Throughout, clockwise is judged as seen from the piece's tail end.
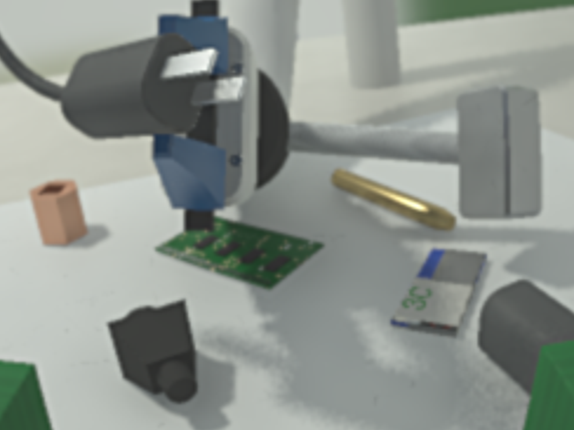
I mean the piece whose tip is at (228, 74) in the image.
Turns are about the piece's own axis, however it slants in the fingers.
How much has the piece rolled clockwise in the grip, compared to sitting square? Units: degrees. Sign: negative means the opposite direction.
-23
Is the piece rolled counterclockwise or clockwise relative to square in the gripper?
counterclockwise
